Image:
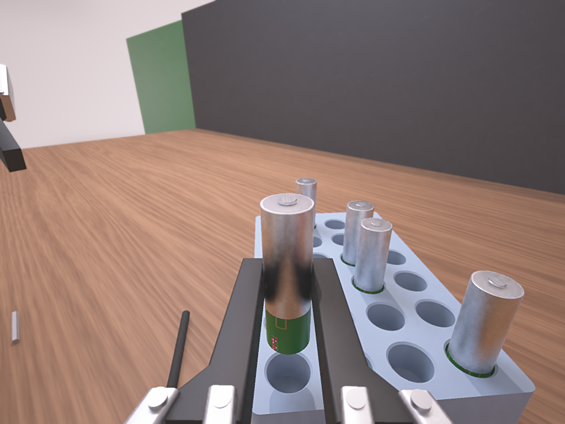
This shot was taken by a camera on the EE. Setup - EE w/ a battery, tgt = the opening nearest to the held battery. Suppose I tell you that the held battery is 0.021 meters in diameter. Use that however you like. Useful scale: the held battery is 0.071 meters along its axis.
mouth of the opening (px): (288, 369)
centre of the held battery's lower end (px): (288, 336)
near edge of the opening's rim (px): (288, 391)
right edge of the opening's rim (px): (310, 370)
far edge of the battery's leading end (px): (288, 320)
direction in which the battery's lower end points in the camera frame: [0.01, 0.91, 0.41]
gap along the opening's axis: 25.0 mm
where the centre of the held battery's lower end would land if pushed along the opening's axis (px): (288, 371)

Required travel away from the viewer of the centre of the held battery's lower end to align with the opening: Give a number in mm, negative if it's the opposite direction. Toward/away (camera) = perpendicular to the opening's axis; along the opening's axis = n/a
1.0

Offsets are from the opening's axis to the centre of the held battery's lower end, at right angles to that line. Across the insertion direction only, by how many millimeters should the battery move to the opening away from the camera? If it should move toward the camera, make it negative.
+1.0 mm

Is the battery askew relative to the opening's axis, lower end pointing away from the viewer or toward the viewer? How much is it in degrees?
0°

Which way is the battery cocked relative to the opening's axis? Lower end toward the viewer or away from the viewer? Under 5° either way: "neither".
neither

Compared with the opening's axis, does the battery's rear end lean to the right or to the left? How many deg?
0°
